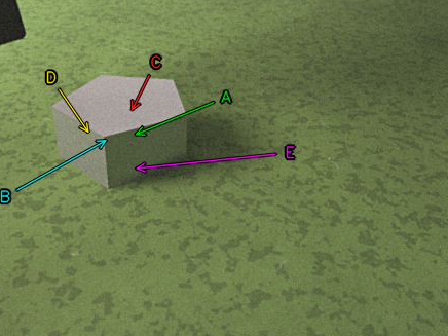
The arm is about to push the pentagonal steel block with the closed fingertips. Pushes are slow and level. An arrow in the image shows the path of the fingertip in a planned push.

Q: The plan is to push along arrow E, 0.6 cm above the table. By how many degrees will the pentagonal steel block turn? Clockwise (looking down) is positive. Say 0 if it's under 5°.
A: 9
